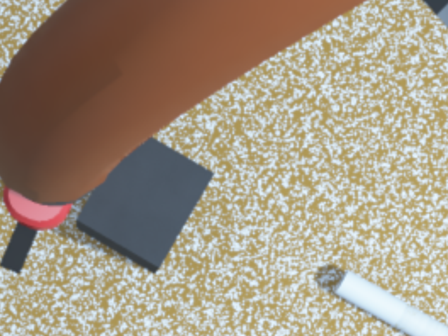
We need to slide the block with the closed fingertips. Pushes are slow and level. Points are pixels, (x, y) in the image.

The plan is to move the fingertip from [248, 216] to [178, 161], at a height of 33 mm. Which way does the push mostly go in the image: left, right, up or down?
left

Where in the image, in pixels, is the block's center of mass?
[143, 202]

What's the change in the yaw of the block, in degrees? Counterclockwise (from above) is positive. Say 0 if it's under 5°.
34
